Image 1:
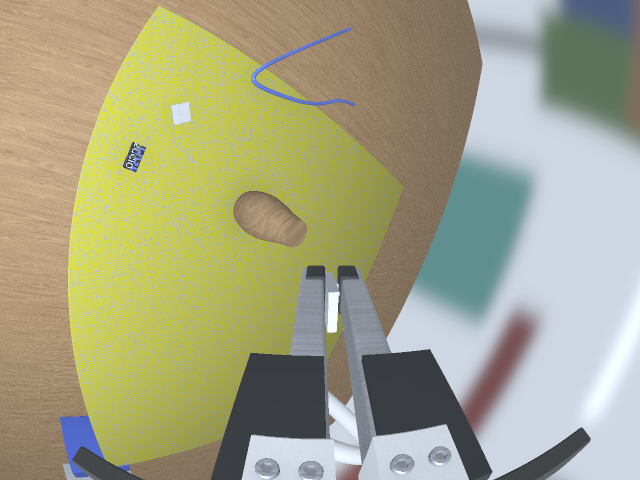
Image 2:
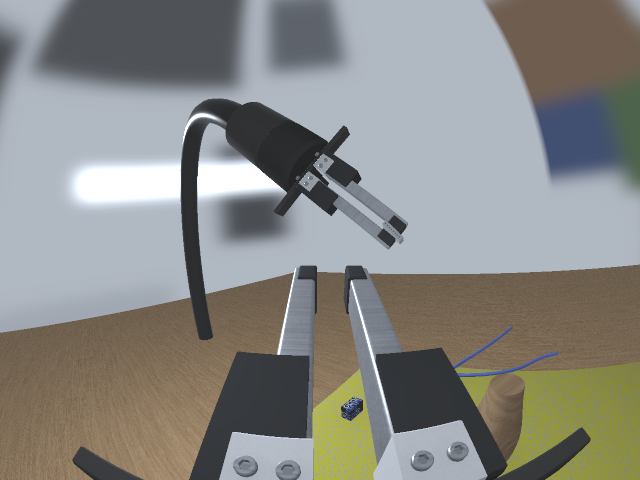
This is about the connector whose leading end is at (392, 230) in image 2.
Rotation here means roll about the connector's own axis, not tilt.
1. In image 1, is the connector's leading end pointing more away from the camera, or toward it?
away

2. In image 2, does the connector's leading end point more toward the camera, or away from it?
toward

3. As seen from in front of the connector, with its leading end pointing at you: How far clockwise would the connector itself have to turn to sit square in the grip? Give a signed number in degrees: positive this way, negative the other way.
-6
